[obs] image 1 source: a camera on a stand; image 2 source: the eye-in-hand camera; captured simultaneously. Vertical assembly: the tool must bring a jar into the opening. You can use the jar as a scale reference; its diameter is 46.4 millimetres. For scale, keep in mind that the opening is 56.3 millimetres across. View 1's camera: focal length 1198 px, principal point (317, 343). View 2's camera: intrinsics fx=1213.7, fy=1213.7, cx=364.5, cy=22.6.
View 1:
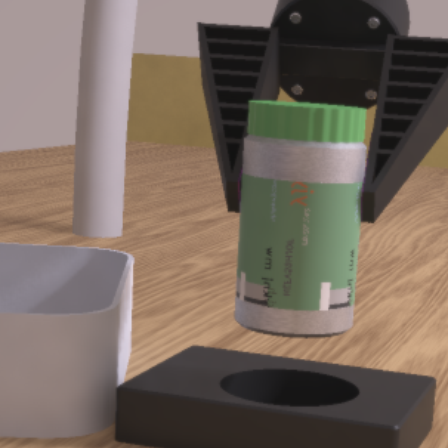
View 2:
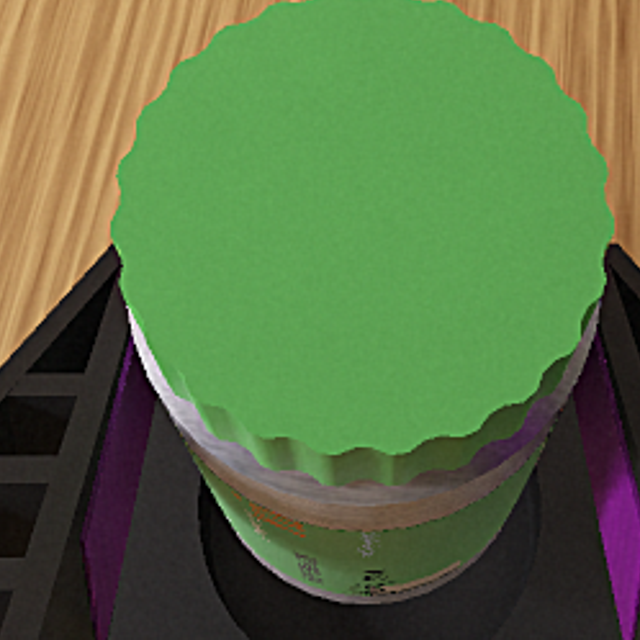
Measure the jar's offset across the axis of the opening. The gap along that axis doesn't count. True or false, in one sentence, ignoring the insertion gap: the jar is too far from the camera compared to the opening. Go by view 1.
False, it is not too far from the camera.
